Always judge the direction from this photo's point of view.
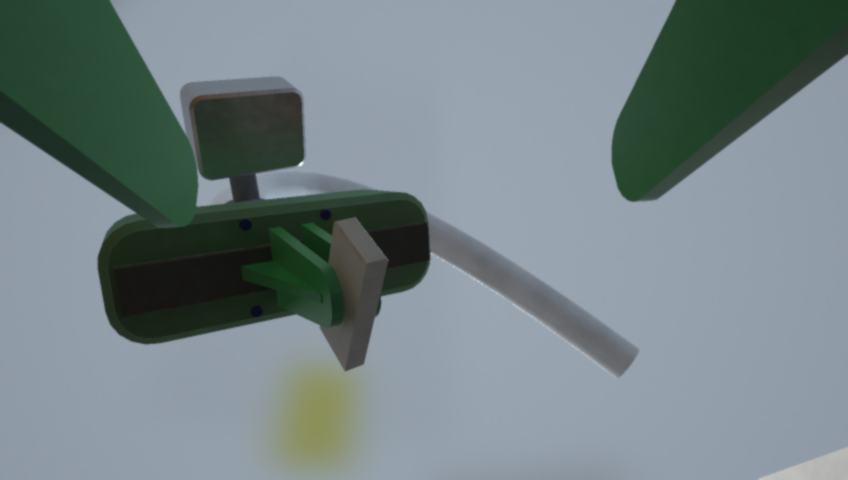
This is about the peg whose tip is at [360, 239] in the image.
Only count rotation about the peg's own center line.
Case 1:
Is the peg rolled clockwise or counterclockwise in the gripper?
counterclockwise
